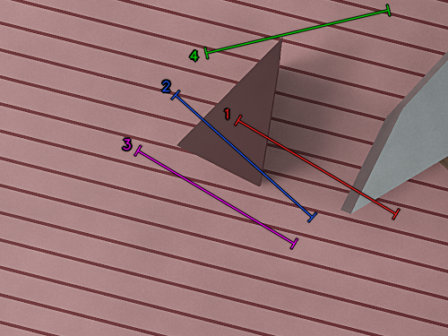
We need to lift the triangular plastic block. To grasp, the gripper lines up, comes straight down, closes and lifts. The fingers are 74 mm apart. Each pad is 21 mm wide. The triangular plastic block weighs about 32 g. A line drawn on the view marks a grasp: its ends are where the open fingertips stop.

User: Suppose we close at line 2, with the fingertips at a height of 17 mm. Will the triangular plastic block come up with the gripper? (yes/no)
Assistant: yes
